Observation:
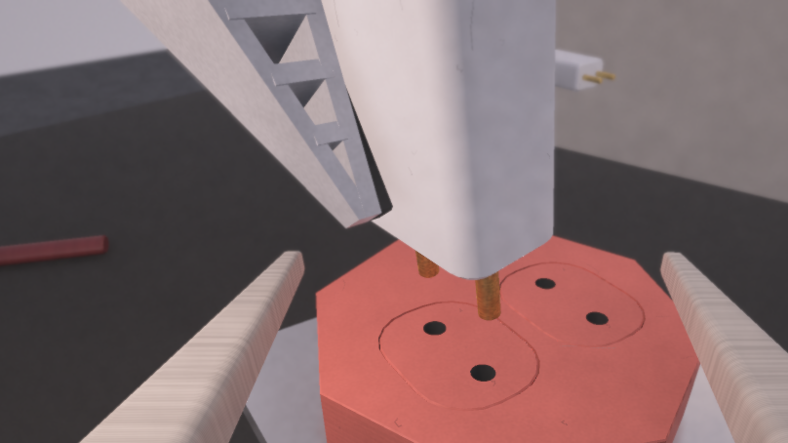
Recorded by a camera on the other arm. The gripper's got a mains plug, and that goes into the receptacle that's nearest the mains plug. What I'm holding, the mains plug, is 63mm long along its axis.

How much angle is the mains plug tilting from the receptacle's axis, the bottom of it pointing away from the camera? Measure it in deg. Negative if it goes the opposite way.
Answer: 5
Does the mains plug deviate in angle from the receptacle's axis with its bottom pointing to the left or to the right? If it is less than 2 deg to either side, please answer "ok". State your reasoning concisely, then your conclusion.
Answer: Bottom at [457, 292]
50 mm back along its center line: [427, 29]
If it were straight, that would be at [465, 22]
The difference has a component of 36.9 px to the left
At about 6.64 px/mm, that's 36.9 / 6.64 = 5.6 mm
Its top leans asin(5.6 / 50) = 6° that way, so its bottom points to the right
Final answer: right
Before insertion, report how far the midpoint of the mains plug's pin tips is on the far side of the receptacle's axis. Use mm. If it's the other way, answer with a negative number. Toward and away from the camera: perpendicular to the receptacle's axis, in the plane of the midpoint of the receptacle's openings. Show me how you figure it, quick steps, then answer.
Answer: Bottom at [457, 292], receptacle at [457, 349]
Gap along the axis ≈ 19.4 mm
Pushed straight in, it lands at [455, 366]
Its miss has a component of 17.2 px nearer to the camera
Scale that way ≈ 2.93 px/mm
Offset = 17.2 / 2.93 = 5.9 mm
Final answer: -5.9
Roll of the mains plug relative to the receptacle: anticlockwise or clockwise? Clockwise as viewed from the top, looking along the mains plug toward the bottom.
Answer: anticlockwise
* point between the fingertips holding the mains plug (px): [447, 194]
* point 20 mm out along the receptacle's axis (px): [459, 274]
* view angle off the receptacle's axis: 51 deg
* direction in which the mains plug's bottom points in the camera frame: [0.07, 0.79, 0.61]
